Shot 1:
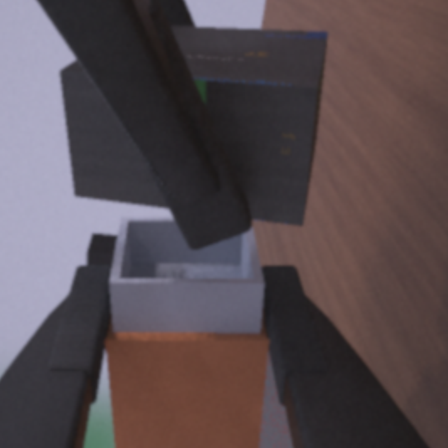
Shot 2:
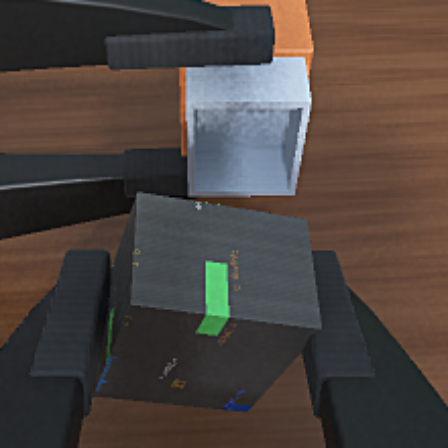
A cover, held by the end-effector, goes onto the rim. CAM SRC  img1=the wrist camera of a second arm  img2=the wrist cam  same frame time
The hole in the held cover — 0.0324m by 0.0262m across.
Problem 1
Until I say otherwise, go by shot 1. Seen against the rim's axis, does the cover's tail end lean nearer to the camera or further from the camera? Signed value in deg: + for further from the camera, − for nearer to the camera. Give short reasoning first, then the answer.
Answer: Leading end at (204, 168)
20 mm back along its center line: (205, 60)
If it were straight, that would be at (206, 60)
The difference has a component of 0.2 px further from the camera
At about 1.75 px/mm, that's 0.2 / 1.75 = 0.1 mm
Its tail end leans asin(0.1 / 20) = 0° that way
=> 0

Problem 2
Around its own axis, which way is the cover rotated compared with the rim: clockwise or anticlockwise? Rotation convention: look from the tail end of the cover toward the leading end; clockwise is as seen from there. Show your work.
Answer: Across its leading end, its midline runs from (109, 158) to (310, 180)
Matched to the rim, that would run from (102, 170) to (308, 167)
So it's rolled about 15° clockwise
=> Clockwise

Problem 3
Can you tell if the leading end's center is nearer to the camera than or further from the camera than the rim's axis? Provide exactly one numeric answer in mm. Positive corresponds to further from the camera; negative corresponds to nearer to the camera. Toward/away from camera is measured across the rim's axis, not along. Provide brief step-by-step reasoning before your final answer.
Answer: Shot 1: leading end at (204, 168), rim at (185, 247)
Shot 2: leading end at (196, 259), rim at (244, 152)
Let g be the gap along the axis, d the offset away from shot 1's camera, and s the offset to the right in shot 1
s ≈ 3.6 mm
In shot 1 it looks 14.2 mm out along the axis: 0.82 g + 0.57 d - 0.01 s = 14.2
In shot 2 it looks -10.8 mm across the axis (right is positive): 0.99 d - 0.12 s = -10.8
Solving: g = 24.6 mm, d = -10.5 mm
=> -10.5

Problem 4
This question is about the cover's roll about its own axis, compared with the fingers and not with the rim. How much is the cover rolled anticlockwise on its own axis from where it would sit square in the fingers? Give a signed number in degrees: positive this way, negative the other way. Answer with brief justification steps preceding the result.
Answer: Across its leading end, its midline runs from (109, 158) to (310, 180)
Square in the fingers, that would run from (102, 170) to (308, 167)
So it's rolled about 15° clockwise
=> -15
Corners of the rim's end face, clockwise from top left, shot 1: (120, 217), (250, 217), (264, 283), (109, 283)
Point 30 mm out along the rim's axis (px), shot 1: (185, 119)
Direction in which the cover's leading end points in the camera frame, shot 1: [0.03, 0.88, 0.47]
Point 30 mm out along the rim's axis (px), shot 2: (252, 274)
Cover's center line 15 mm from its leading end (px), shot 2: (196, 330)
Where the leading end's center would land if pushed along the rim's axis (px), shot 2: (195, 162)
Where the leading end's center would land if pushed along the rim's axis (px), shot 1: (203, 277)
